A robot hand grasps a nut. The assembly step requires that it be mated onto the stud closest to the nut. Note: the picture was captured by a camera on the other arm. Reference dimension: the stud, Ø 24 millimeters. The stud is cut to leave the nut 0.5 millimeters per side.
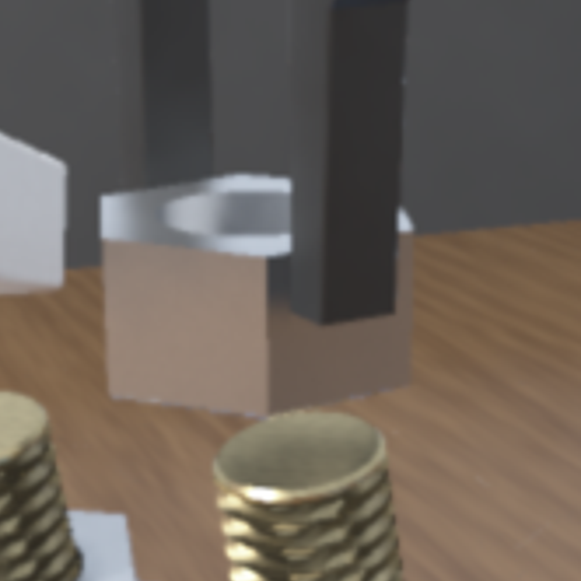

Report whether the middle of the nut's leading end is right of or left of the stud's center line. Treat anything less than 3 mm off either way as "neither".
left

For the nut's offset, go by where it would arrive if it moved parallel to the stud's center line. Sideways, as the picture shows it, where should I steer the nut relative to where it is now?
Further right

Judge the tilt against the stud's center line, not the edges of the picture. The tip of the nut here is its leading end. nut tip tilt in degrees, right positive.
-8

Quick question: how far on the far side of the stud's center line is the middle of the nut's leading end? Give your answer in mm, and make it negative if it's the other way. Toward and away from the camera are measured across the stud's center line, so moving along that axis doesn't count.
4

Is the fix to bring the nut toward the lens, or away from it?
Toward the lens, 4 mm.

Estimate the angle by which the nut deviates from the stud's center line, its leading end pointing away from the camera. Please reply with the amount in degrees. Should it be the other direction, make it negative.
-8

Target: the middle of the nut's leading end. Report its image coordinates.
[254, 365]

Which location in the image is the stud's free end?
[298, 450]

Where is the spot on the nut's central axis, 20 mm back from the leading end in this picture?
[252, 215]

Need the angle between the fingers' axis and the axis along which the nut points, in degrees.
0 degrees

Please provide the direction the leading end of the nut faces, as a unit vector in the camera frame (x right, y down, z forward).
[0.01, 0.93, 0.37]

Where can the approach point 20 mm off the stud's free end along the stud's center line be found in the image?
[277, 313]

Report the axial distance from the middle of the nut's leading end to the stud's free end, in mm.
11 mm

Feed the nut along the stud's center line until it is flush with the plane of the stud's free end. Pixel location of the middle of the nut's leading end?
[266, 441]
